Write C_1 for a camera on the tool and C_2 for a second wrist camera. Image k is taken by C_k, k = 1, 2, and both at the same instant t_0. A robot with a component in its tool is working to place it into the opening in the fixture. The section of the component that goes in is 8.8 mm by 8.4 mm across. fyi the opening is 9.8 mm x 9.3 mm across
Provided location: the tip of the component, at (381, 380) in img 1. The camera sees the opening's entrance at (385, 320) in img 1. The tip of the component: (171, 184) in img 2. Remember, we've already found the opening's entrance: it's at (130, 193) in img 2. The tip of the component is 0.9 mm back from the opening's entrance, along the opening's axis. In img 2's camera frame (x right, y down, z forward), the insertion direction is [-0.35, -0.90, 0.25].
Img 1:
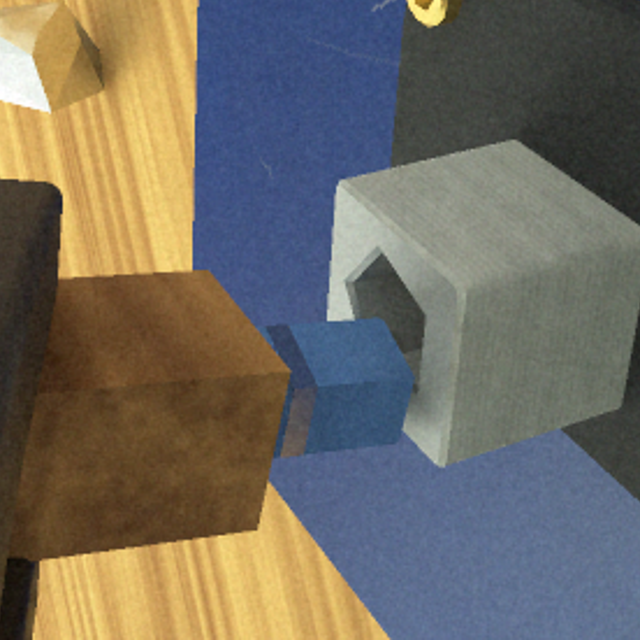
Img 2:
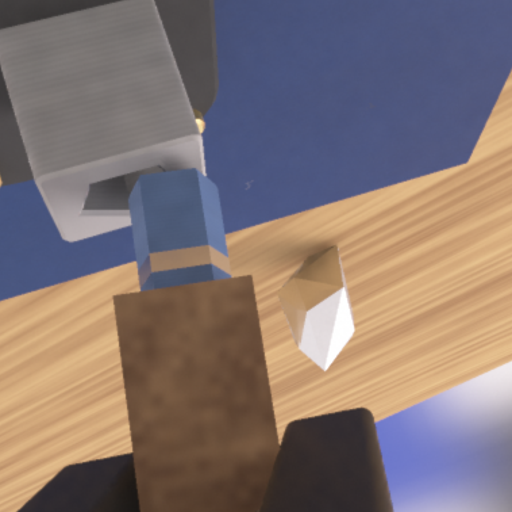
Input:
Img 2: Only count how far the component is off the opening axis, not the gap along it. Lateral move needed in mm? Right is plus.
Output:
-4.1 mm

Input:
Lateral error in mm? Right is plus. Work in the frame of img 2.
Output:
4.1 mm

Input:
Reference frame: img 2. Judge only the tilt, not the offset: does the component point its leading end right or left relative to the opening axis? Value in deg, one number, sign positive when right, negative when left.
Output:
10

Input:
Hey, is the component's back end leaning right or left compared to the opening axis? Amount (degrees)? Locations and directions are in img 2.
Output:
Left, 10°

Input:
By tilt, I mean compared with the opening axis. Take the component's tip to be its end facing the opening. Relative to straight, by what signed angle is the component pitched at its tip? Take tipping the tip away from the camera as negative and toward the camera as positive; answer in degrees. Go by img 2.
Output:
+3°

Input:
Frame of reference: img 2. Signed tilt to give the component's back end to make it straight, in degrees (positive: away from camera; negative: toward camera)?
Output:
-3°

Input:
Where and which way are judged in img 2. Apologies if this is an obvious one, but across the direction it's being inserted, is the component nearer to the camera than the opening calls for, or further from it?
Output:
nearer

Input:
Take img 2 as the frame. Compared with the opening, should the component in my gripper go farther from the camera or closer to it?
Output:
It should go farther from the camera.

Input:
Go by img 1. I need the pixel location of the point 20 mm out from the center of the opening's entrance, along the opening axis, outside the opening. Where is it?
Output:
(132, 391)

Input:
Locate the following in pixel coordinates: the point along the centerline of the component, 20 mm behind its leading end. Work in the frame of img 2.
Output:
(200, 383)

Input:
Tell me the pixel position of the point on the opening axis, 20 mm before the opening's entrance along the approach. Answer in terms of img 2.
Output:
(190, 381)

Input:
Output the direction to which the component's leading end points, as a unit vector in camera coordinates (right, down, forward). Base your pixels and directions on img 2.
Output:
[-0.19, -0.96, 0.23]

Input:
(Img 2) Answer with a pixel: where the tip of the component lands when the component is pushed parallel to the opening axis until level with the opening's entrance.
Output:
(168, 176)

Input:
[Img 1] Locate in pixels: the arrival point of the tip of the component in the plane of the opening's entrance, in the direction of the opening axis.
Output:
(392, 377)
